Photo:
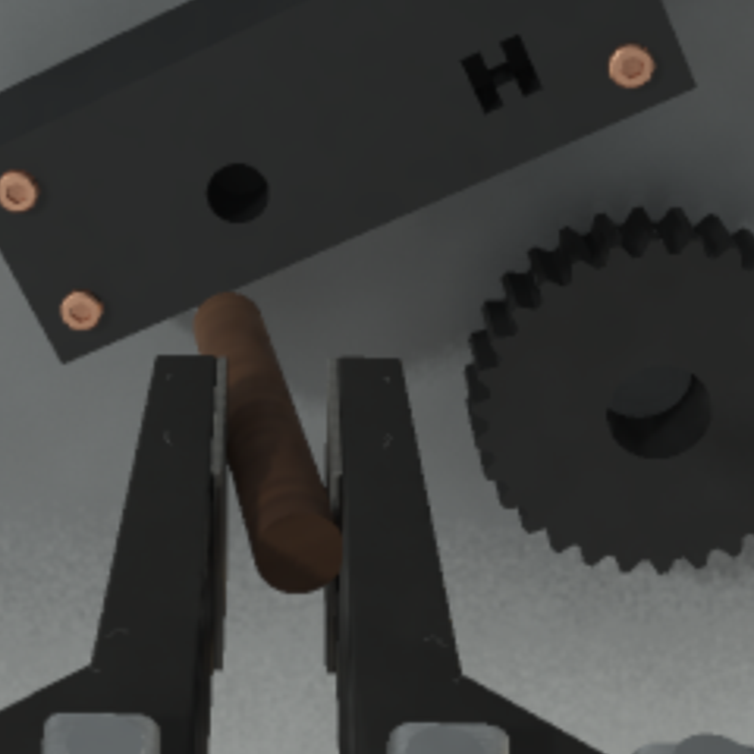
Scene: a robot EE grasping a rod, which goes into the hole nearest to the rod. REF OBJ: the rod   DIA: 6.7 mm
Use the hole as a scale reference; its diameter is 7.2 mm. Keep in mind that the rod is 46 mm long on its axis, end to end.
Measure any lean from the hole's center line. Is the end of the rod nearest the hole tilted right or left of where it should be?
left
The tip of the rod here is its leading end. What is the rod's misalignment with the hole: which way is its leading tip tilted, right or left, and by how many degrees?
Left, 8 degrees
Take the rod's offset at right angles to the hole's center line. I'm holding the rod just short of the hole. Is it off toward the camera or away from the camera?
It's off away from the camera.
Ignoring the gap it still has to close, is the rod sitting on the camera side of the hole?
No
